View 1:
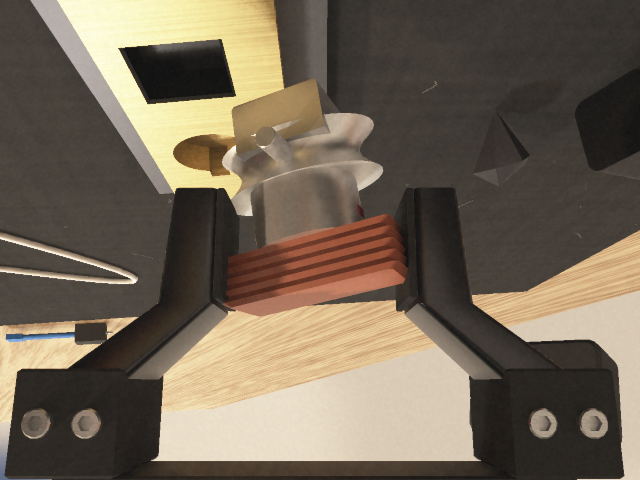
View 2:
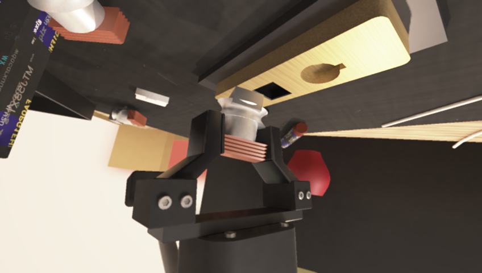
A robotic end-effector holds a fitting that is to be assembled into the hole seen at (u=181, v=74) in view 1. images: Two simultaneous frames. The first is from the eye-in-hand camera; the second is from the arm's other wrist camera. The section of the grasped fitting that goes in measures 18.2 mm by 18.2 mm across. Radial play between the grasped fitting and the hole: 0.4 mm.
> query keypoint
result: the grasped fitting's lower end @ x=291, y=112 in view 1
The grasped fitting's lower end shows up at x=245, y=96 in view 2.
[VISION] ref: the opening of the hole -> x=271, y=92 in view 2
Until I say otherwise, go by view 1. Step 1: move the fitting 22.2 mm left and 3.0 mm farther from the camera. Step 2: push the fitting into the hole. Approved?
No. Swing the fitting's tail end 3 deg left, pivoting on its tip. Turn it 21 deg clockwise, as seen from its tail end. Then make that move, and slide it straight in.
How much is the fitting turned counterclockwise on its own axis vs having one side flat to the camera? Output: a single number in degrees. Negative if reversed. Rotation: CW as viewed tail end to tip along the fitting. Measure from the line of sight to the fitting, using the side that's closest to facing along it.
19
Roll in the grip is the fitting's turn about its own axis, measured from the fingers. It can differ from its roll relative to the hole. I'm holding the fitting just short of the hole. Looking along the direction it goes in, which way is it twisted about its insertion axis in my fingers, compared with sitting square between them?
Counterclockwise
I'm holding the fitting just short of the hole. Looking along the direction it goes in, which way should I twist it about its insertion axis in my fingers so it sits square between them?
Clockwise
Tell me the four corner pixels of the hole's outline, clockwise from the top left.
x=122, y=49, x=218, y=41, x=232, y=95, x=149, y=102
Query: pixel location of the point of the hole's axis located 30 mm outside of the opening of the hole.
x=185, y=203
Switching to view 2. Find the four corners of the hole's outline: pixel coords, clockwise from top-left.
x=253, y=90, x=272, y=82, x=291, y=93, x=271, y=100
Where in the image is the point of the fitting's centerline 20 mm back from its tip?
x=239, y=125
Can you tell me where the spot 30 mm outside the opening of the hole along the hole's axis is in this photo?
x=267, y=132
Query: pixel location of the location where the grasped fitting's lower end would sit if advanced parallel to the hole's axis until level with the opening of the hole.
x=247, y=79
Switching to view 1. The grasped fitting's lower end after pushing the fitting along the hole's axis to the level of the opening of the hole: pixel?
x=286, y=63
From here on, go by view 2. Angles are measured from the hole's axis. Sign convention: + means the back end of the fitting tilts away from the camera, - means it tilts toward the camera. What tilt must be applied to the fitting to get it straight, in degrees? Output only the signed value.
+2
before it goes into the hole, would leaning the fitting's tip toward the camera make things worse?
no
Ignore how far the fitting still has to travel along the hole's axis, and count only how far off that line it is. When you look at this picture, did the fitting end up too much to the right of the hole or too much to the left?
left
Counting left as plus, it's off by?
17.4 mm
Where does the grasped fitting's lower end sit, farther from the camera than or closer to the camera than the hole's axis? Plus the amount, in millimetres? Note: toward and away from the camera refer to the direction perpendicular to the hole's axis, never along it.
14.2 mm closer
